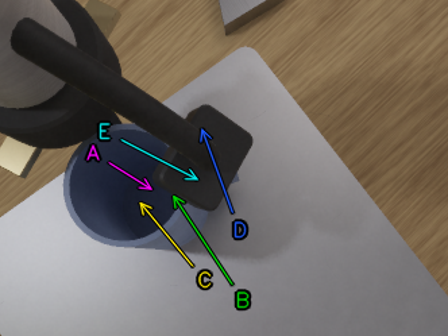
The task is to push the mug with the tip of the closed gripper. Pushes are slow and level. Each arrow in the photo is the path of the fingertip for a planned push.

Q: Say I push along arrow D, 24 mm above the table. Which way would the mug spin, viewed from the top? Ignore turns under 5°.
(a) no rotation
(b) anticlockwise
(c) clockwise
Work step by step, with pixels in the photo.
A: The push goes from (232, 212) to (202, 129).
In the photo, it goes mostly up.
The center of mass is at (159, 194). Projected to the push's height, it's at (165, 198).
The push's line passes right of the center of mass.
Pushing up, right of the center of mass, turns it counterclockwise.
Answer: b
